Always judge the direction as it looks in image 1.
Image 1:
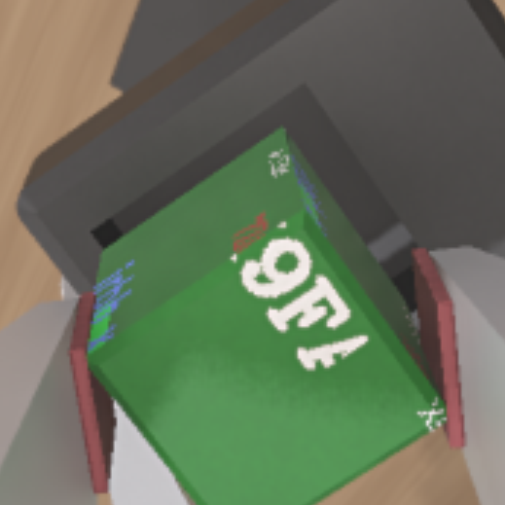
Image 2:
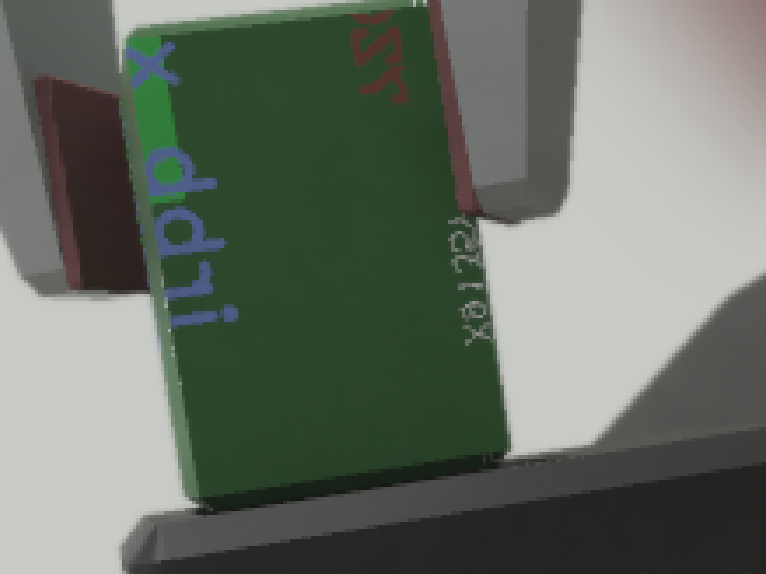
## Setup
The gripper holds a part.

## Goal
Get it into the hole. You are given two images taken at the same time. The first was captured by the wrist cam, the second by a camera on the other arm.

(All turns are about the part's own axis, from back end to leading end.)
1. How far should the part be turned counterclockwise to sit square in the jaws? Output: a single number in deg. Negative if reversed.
-27.5

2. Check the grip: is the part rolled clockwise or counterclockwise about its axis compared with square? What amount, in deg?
27.5° counterclockwise

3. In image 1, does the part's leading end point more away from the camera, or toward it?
away
